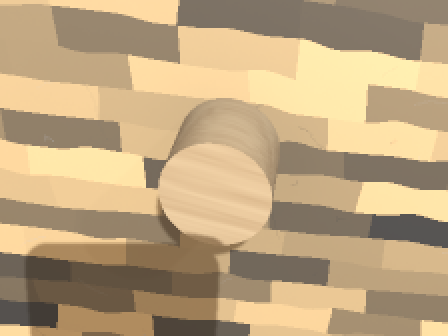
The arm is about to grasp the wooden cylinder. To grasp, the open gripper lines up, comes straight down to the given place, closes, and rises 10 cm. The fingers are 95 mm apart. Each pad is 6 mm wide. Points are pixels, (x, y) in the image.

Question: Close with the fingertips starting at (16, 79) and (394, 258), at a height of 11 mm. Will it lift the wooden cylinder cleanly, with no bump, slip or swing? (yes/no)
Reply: yes
